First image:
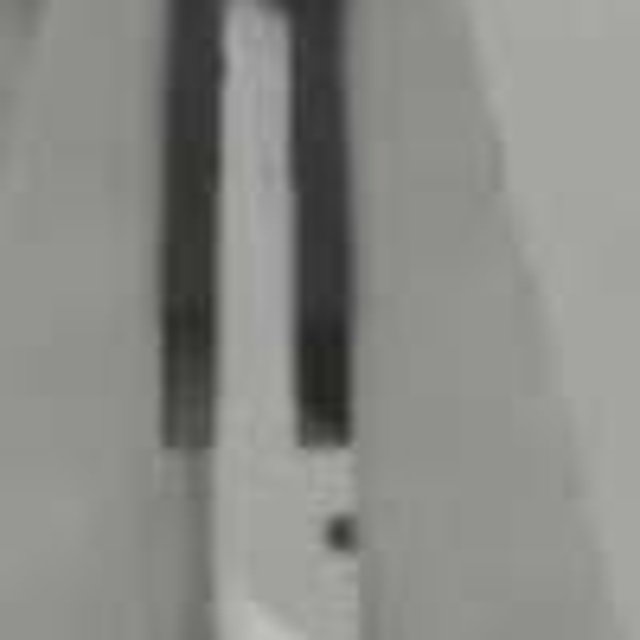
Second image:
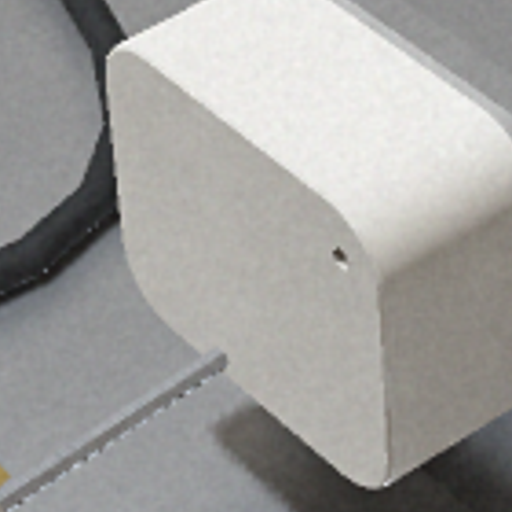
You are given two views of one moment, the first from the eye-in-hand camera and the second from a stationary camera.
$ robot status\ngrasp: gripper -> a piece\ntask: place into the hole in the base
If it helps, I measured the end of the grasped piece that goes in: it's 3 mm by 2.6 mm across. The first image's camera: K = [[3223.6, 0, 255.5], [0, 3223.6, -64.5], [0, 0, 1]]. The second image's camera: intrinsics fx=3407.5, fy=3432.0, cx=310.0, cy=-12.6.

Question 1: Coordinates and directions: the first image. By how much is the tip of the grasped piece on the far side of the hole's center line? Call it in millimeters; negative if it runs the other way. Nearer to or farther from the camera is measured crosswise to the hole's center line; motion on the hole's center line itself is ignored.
0.9
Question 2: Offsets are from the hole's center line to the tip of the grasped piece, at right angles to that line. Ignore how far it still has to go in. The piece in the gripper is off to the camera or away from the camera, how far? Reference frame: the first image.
Away from the camera, 0.9 mm.
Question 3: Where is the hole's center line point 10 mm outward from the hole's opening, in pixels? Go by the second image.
(278, 293)
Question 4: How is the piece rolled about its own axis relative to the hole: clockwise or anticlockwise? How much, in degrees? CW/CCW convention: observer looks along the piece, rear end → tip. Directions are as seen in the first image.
Hard to tell from this view: somewhere between 16° clockwise and 17° anticlockwise. A closer look or another angle would help.
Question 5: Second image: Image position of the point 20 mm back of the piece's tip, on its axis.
(96, 439)
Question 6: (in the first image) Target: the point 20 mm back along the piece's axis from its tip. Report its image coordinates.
(275, 179)
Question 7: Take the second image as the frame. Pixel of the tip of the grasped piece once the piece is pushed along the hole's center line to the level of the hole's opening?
(357, 278)
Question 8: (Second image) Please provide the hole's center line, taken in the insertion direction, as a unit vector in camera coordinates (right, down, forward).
[0.78, -0.40, 0.48]
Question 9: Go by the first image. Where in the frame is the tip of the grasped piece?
(292, 360)
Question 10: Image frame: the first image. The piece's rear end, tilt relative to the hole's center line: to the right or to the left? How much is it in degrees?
3° left
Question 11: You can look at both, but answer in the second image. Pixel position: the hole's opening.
(340, 258)
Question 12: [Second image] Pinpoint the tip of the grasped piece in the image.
(222, 356)
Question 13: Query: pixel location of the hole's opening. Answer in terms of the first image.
(346, 530)
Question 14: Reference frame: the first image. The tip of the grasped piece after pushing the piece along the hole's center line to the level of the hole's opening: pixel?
(289, 513)
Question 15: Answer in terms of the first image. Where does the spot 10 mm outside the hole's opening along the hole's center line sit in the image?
(350, 464)
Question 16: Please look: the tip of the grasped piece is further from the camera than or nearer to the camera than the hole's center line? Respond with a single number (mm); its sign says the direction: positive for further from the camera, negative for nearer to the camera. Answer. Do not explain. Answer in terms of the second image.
-1.5
